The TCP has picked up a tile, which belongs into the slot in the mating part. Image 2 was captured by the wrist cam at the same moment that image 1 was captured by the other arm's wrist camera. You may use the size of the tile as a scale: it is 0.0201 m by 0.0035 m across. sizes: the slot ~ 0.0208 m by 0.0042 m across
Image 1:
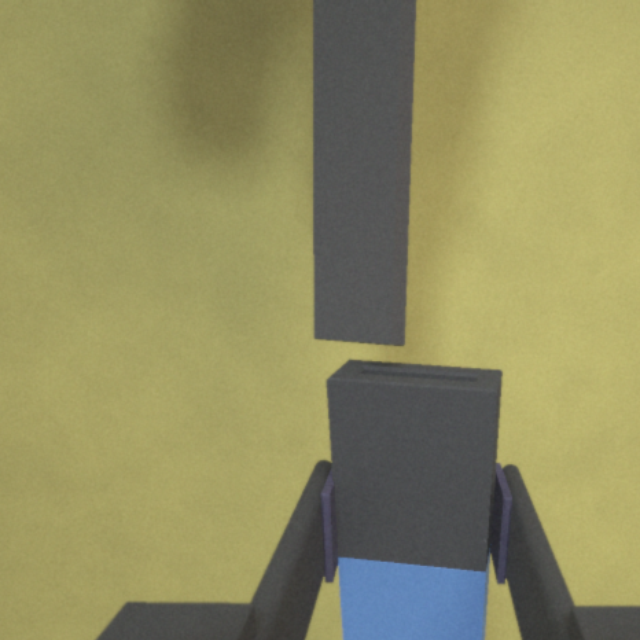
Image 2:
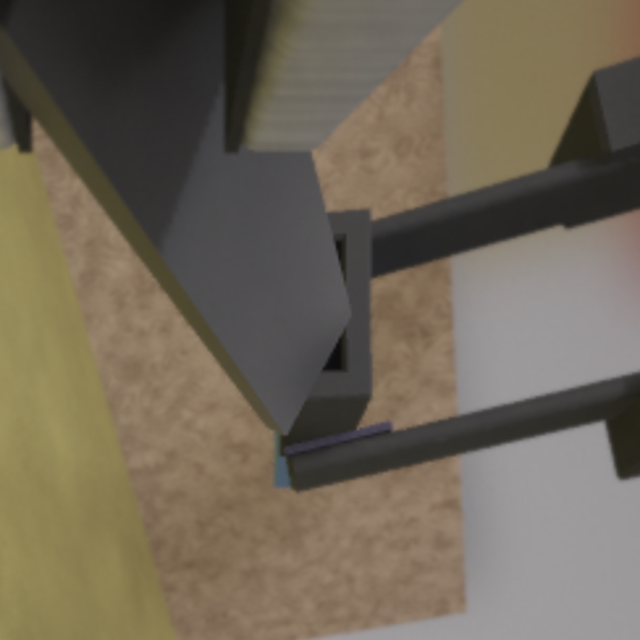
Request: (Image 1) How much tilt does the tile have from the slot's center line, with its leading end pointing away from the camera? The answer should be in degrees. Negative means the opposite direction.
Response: -11.9
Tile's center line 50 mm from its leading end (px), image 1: (362, 27)
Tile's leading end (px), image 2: (308, 372)
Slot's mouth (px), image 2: (329, 304)
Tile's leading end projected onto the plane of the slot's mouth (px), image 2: (306, 380)
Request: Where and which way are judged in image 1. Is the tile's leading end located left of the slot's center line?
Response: Yes
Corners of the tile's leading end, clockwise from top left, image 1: (313, 339), (327, 339), (404, 346), (391, 345)
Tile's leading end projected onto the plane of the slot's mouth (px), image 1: (358, 363)
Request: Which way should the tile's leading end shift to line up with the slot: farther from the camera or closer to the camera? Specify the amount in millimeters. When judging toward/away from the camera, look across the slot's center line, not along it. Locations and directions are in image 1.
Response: Closer, 6.3 mm
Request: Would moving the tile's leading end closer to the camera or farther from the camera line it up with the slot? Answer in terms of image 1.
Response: Closer
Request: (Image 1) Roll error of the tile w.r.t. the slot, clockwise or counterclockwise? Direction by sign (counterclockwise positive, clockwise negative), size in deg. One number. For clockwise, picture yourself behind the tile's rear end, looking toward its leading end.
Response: -29.9
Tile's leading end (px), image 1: (357, 342)
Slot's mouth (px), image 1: (417, 373)
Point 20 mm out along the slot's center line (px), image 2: (343, 240)
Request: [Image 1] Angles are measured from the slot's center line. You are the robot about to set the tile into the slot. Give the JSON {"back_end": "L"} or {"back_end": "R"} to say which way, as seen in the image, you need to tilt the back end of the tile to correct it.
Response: {"back_end": "L"}
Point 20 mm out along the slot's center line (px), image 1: (418, 254)
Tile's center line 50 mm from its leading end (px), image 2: (233, 207)
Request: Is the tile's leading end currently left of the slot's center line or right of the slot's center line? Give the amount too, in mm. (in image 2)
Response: Left, 0.8 mm
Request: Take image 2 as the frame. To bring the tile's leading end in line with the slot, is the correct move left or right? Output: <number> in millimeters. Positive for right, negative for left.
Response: +0.8
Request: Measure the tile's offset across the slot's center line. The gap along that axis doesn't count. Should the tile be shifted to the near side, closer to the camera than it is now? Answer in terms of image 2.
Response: No
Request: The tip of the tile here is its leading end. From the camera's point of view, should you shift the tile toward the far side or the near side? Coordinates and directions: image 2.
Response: The far side
